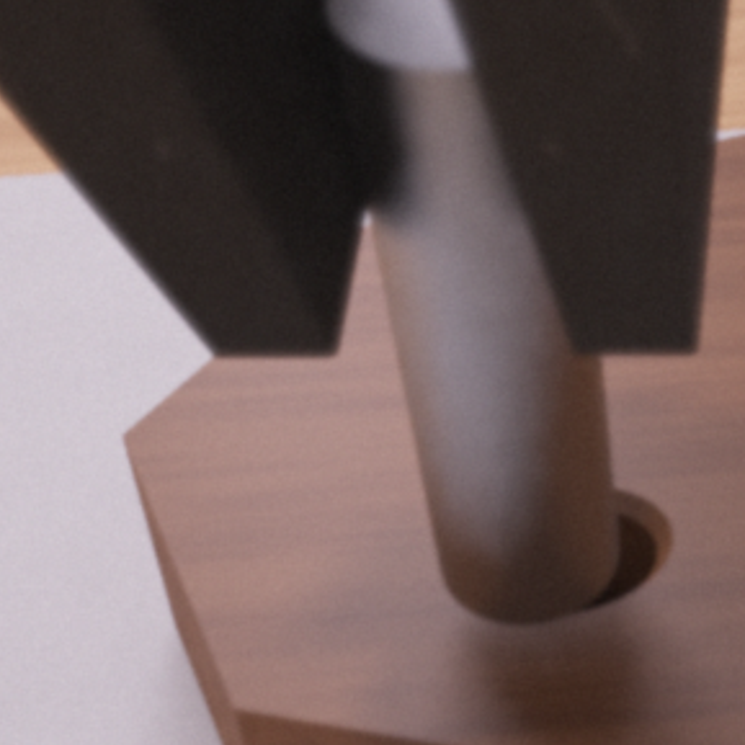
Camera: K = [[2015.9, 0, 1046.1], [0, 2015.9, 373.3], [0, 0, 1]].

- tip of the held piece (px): (530, 553)
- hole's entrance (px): (559, 548)
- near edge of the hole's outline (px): (568, 604)
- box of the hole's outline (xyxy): [461, 494, 655, 606]
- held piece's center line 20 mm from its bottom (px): (491, 287)
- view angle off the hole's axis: 55°
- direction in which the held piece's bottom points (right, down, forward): [-0.10, 0.67, 0.73]
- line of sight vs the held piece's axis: 38°
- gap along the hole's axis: 2.4 mm
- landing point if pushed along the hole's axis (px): (536, 590)
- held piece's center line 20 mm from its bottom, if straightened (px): (475, 214)
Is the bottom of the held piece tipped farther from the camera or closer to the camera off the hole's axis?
farther
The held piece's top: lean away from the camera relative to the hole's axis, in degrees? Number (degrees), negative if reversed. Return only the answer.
-17
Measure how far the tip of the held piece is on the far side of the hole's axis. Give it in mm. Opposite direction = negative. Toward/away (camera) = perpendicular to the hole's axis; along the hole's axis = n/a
-3.5
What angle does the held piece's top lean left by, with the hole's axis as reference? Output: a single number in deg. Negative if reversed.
-1
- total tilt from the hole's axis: 17°
